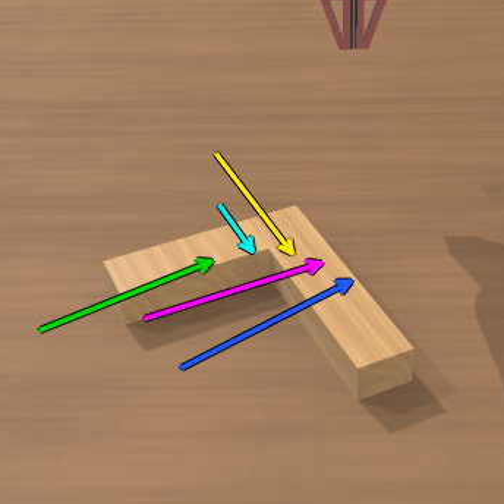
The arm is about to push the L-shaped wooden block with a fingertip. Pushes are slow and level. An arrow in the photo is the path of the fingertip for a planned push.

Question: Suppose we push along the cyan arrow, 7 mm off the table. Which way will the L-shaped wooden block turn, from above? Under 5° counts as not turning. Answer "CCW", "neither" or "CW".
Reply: neither
